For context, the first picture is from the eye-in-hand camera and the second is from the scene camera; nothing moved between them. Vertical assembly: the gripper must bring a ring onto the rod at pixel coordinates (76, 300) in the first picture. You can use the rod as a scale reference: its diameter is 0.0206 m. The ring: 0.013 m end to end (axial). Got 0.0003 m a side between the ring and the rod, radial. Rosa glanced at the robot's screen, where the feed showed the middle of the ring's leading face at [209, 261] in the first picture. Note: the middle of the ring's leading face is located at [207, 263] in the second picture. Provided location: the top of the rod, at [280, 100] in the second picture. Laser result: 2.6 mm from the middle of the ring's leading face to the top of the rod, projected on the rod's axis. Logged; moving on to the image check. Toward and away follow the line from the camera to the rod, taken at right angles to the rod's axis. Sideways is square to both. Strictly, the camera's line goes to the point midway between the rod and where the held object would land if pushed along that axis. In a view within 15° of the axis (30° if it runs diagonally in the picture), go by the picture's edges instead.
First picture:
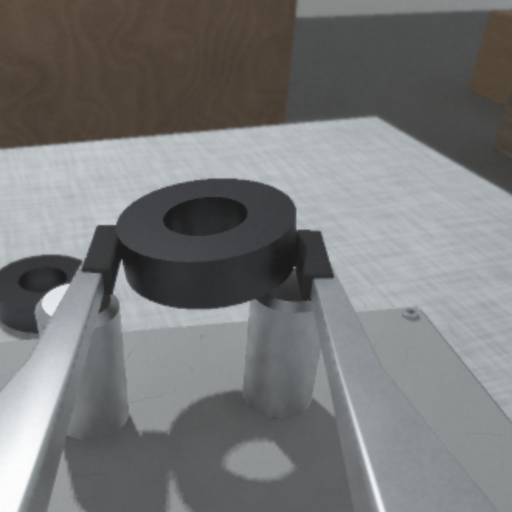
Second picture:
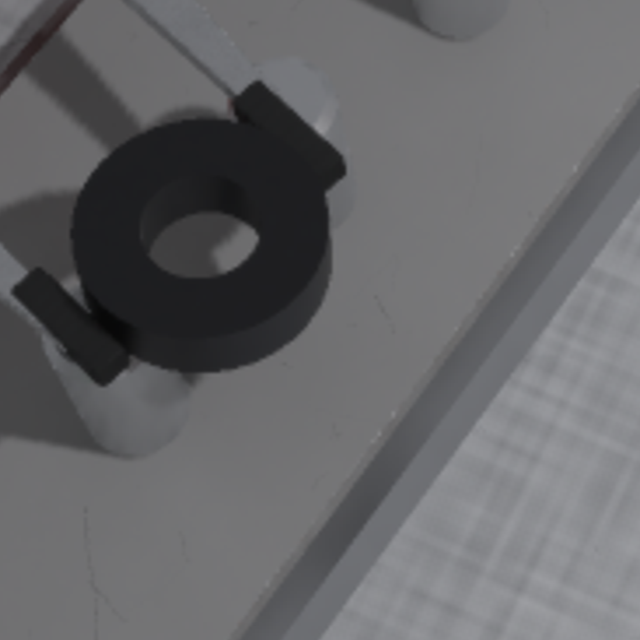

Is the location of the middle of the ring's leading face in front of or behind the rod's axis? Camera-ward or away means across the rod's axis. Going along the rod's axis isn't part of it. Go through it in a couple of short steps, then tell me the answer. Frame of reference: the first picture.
The first picture: leading end at [209, 261], rod at [76, 300]
The second picture: leading end at [207, 263], rod at [280, 100]
Let g be the gap along the axis, d the offset away from the first picture's camera, and s the offset to the right in the first picture
s ≈ 34.1 mm
In the first picture it looks 6.3 mm out along the axis: 0.84 g + 0.53 d - 0.07 s = 6.3
In the second picture it looks -24.7 mm out along the axis: 0.49 g - 0.7 d - 0.51 s = -24.7
Solving: g = 2.6 mm, d = 12.3 mm
So: behind
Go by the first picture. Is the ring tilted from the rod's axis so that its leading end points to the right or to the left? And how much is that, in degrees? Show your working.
Leading end at [209, 261]
10 mm back along its center line: [206, 226]
If it were straight, that would be at [210, 226]
The difference has a component of 4.4 px to the left
At about 3.95 px/mm, that's 4.4 / 3.95 = 1.1 mm
Its top leans asin(1.1 / 10) = 6° that way, so its leading end points to the right
So: right, 6°
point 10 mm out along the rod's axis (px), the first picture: [71, 264]
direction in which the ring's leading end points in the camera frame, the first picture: [0.09, 0.76, 0.65]
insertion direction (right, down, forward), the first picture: [-0.02, 0.77, 0.64]
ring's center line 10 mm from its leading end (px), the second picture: [202, 234]
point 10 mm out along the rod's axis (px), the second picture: [273, 73]
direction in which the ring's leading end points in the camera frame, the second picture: [-0.08, 0.51, 0.85]
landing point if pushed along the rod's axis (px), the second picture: [209, 269]
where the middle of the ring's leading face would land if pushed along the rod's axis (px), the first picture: [209, 270]
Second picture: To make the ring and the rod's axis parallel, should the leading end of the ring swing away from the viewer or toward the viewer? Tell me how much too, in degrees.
away, 4°
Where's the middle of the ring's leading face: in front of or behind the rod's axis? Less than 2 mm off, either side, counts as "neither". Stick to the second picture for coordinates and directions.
in front
